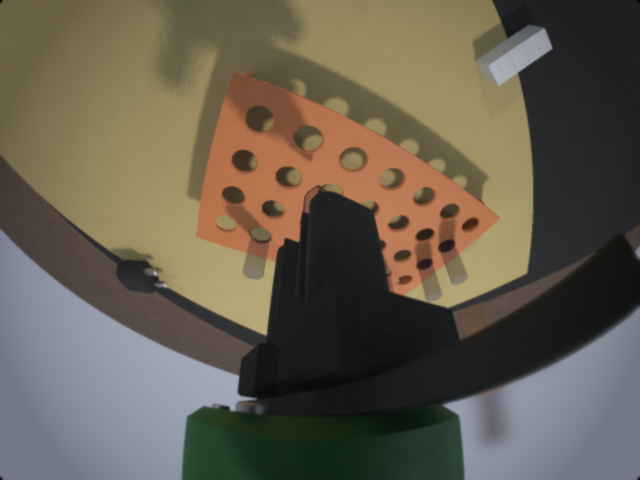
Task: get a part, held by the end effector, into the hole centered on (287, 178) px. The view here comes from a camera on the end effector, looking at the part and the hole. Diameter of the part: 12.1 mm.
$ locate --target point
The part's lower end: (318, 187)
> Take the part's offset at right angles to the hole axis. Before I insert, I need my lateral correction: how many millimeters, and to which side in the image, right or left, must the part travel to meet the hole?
15.1 mm, left
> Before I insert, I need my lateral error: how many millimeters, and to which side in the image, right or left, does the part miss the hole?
15.1 mm, right
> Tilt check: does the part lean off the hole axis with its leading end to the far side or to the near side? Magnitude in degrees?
6 degrees to the far side
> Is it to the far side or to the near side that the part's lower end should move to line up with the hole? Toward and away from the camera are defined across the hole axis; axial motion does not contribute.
far side
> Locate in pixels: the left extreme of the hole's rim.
(275, 177)
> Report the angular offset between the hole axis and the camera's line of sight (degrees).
34
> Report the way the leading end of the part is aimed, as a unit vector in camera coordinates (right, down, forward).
[0.01, -0.67, 0.75]
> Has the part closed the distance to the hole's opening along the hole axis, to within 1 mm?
no
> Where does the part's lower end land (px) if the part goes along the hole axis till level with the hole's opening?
(318, 174)
